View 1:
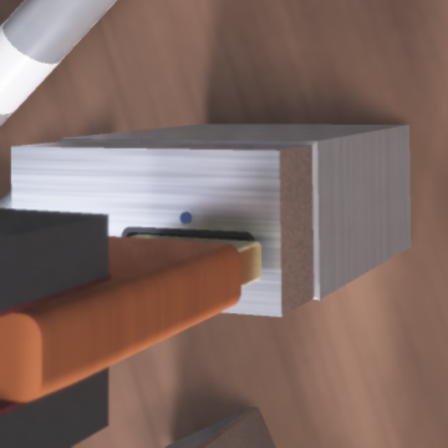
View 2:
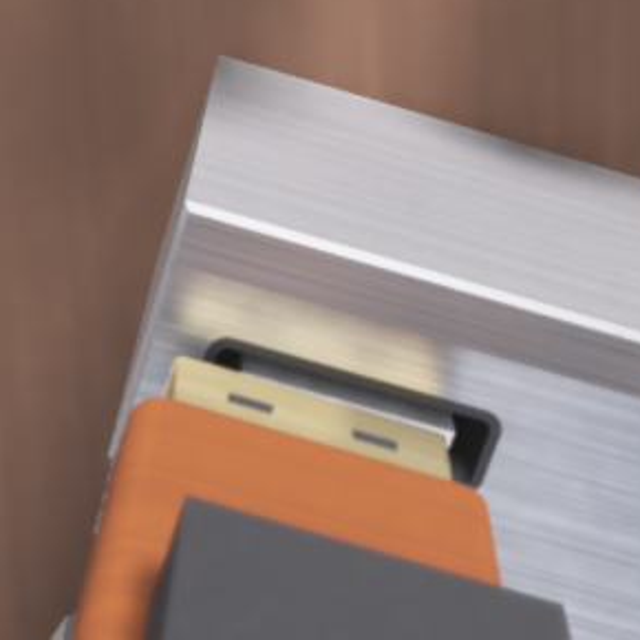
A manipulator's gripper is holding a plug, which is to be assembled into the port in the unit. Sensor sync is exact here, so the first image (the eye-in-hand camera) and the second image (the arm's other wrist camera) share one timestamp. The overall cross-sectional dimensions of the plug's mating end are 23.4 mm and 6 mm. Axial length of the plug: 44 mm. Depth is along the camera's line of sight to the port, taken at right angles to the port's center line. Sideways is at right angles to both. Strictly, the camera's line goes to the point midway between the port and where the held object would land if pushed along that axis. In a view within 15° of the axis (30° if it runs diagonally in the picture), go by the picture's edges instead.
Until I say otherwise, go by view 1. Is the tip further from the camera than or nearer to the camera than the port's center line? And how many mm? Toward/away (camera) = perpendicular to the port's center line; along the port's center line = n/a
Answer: 3.6 mm nearer

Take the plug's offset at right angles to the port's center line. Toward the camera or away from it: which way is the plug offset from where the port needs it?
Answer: Toward
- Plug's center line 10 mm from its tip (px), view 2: x=299, y=499
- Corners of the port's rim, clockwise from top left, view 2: x=219, y=344, x=493, y=422, x=468, y=487, x=198, y=411
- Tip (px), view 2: x=301, y=423

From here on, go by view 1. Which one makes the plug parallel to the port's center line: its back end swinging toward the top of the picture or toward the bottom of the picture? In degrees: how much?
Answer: 0.2° down
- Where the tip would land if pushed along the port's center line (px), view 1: x=206, y=253
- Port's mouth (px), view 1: x=187, y=254
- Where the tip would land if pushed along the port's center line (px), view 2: x=302, y=409
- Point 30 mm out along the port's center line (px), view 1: x=35, y=307
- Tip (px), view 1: x=197, y=256
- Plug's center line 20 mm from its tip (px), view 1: x=104, y=288
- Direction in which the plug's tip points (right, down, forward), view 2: [0.03, -0.26, 0.97]
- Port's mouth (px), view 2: x=345, y=417
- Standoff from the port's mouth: 2.2 mm
